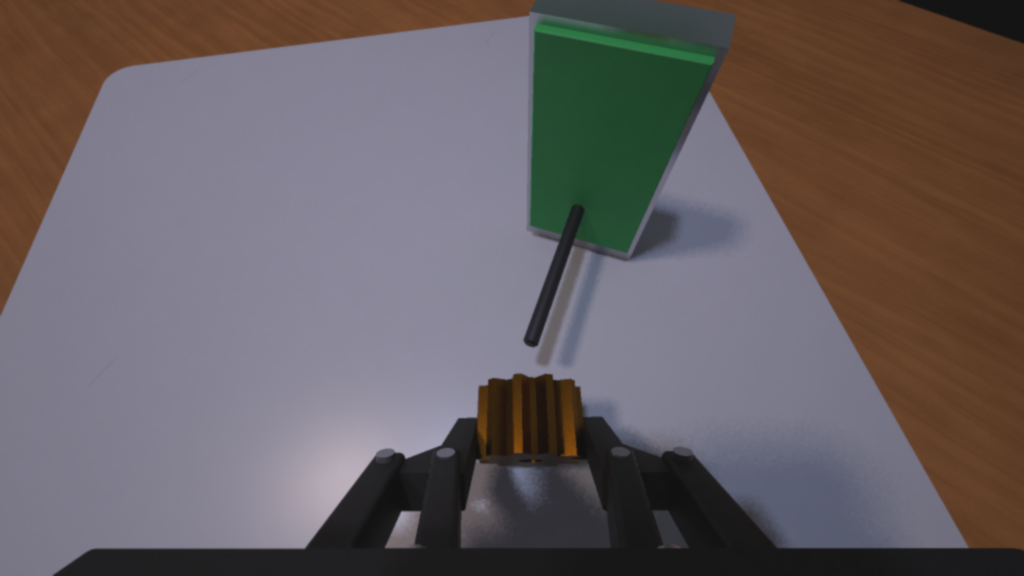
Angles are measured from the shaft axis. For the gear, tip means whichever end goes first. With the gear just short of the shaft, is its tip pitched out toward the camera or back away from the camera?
Back away from the camera
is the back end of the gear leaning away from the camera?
no
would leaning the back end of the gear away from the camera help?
yes
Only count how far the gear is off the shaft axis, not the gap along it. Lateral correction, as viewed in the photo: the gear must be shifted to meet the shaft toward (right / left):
Left
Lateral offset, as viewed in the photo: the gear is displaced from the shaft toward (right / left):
Right
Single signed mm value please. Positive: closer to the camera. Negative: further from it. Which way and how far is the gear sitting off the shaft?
5
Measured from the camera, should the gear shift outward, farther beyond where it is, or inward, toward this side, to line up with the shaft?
Outward
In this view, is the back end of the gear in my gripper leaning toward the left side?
No
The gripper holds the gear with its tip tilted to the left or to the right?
The tip is tilted to the left.
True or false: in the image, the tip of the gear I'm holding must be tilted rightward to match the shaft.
True
